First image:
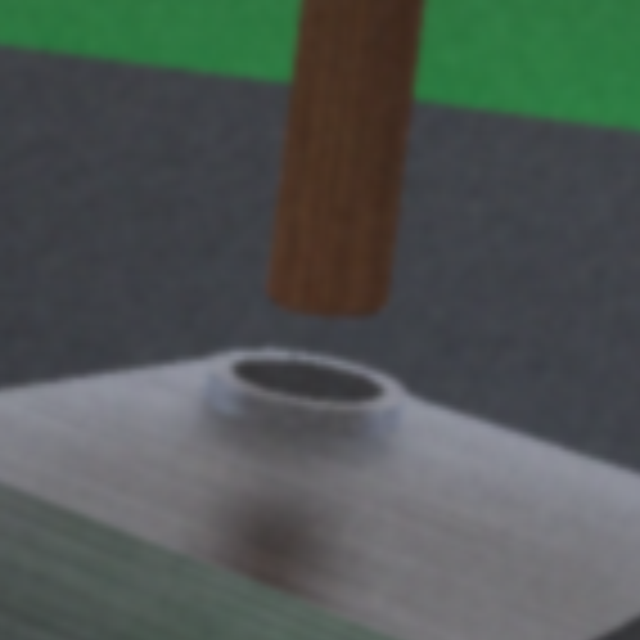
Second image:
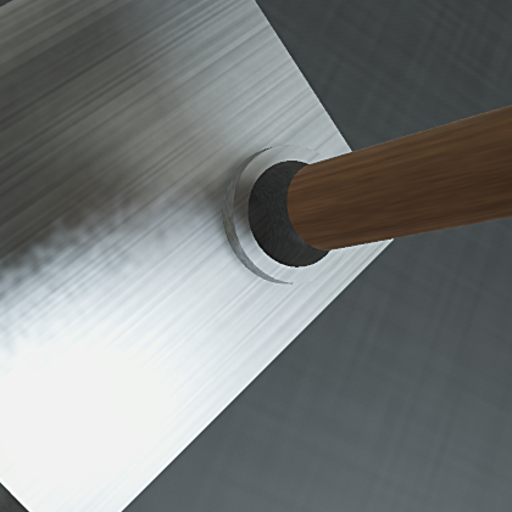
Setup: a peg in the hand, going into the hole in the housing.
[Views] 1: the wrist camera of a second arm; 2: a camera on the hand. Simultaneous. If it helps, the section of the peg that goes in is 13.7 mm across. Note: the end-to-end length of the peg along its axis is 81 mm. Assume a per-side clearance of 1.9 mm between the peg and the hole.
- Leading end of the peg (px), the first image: [326, 309]
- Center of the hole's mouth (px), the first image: [308, 379]
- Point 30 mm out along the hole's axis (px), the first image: [361, 124]
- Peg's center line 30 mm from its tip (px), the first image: [358, 47]
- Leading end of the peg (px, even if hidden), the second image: [318, 207]
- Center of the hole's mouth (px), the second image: [296, 213]
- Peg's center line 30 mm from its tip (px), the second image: [458, 174]
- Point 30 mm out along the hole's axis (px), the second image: [412, 194]
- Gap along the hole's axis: 9 mm
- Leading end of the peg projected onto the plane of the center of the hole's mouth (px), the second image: [289, 212]
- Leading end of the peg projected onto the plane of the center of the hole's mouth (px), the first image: [310, 382]
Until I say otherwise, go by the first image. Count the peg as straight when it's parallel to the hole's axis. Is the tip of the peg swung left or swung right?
It's swung right.
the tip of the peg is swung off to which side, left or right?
right
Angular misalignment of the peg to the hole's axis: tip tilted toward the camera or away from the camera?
Toward
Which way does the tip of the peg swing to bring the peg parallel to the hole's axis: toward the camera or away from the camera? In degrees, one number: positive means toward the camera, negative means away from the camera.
-3
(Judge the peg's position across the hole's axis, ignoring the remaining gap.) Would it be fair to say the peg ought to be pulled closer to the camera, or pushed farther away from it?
pushed
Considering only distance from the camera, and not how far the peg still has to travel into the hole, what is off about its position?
It is too close to the camera
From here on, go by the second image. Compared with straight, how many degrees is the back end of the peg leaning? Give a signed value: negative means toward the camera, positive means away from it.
+5°
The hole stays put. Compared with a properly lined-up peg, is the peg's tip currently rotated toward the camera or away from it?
The tip is rotated 5° toward the camera.
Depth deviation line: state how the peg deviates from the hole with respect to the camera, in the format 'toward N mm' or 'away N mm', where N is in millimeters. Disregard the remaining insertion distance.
toward 1 mm
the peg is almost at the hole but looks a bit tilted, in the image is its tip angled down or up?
its tip is angled down.
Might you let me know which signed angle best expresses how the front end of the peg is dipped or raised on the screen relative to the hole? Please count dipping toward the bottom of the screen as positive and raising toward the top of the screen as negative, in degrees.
+2°
